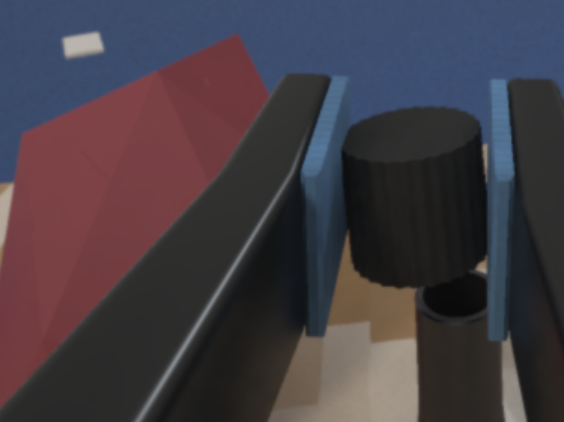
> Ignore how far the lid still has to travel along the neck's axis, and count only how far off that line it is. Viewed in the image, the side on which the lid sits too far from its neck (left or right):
Left

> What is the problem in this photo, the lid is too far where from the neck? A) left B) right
A

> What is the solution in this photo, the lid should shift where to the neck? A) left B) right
B

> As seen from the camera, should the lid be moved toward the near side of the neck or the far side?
far

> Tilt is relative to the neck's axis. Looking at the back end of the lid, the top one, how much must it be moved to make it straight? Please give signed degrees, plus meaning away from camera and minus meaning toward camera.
-5.5°

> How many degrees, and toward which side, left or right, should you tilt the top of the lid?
3.8 degrees, right

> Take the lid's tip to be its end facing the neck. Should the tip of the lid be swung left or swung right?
It should be swung left.

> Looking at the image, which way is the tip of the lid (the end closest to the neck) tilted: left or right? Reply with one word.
right
